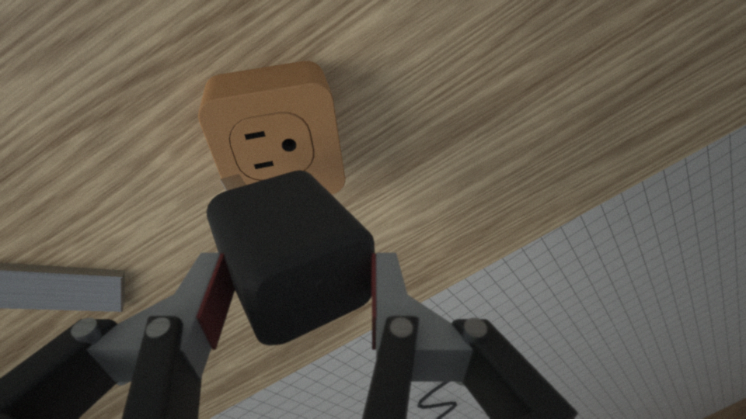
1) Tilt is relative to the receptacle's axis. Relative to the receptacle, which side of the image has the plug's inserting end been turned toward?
Left
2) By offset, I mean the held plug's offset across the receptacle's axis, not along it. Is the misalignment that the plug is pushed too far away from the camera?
Yes
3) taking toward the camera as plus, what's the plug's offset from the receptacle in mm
-8.8 mm
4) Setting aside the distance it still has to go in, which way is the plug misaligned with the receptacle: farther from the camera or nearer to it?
Farther
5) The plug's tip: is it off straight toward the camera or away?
Away, by 7°.
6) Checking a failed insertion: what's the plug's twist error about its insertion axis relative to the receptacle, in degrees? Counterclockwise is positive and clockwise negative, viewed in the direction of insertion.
-4°
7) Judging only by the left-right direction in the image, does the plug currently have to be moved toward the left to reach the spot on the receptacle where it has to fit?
No
